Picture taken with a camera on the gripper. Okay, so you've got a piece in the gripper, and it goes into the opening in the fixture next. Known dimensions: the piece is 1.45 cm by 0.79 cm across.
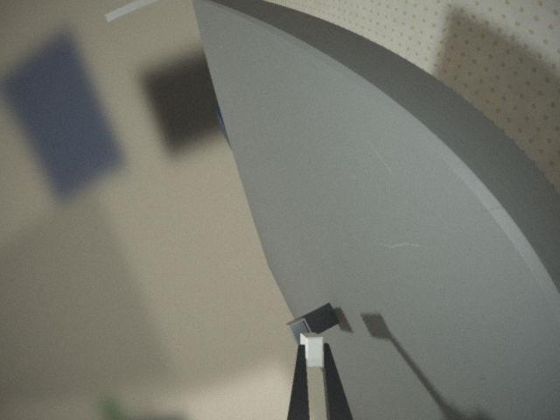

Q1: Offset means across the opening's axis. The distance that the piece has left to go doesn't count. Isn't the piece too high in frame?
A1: No

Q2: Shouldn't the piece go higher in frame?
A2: Yes

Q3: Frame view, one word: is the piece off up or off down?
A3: down

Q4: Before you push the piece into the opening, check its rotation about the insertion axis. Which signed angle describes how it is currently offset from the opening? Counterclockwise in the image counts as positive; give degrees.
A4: -25°

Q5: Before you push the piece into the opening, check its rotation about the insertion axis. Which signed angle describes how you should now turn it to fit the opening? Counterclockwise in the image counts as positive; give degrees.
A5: +25°
